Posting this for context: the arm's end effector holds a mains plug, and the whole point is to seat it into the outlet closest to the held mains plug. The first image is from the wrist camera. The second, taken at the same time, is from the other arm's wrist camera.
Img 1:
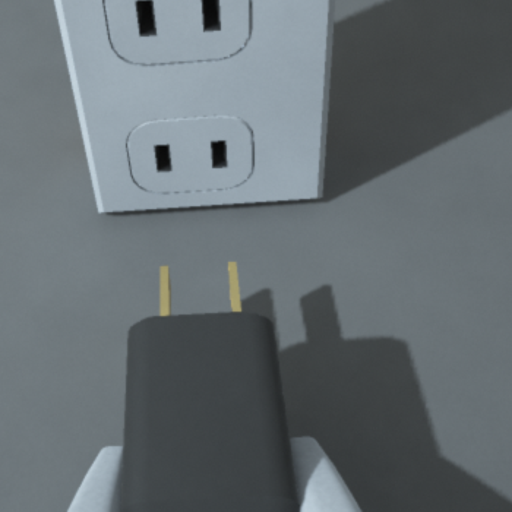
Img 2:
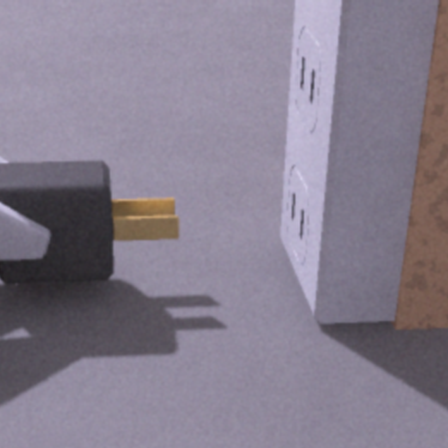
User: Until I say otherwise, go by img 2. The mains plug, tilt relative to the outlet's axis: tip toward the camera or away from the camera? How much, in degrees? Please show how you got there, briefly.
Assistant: If it were straight, the mains plug would be seen about 85° from end-on
It's seen about 86° from end-on
Its tail end leans 86 - 85 = 1° away from the camera, so its tip points toward the camera
Final answer: Toward, 1 degree
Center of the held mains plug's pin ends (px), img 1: [199, 273]
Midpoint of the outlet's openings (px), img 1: [191, 156]
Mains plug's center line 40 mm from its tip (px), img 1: [210, 489]
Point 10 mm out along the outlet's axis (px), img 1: [192, 187]
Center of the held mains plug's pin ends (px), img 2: [177, 218]
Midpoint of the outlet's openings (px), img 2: [297, 215]
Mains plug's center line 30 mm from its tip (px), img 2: [67, 221]
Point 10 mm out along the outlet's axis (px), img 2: [261, 216]
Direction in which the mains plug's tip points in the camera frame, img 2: [1.00, -0.05, 0.08]
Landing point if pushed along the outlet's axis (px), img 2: [297, 214]
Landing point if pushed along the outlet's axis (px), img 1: [192, 155]
